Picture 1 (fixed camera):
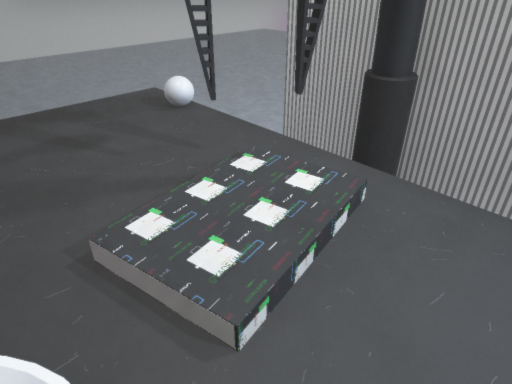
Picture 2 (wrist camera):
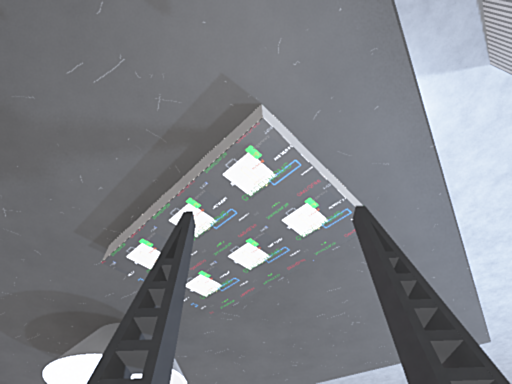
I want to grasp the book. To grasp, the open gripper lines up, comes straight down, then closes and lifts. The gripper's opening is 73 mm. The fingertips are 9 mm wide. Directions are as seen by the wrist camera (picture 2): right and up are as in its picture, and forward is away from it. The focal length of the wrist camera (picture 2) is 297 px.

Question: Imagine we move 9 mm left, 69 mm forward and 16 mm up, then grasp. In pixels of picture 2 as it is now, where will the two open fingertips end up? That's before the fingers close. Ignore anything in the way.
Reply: [201, 185] and [307, 182]

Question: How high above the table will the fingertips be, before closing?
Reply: 13 mm

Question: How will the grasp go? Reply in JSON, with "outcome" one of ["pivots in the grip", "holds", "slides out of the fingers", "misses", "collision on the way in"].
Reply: {"outcome": "collision on the way in"}

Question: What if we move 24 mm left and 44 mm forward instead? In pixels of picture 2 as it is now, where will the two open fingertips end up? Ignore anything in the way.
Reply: [170, 212] and [290, 208]

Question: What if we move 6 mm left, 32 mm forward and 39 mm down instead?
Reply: [196, 282] and [325, 278]

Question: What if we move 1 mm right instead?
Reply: [197, 218] and [356, 213]

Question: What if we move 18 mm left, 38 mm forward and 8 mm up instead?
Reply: [177, 198] and [301, 194]

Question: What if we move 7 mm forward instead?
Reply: [197, 217] and [349, 212]

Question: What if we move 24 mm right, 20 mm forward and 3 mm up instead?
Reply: [248, 209] and [387, 204]

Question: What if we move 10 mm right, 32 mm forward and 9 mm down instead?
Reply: [223, 229] and [352, 224]

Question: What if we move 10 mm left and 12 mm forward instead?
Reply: [179, 216] and [325, 211]
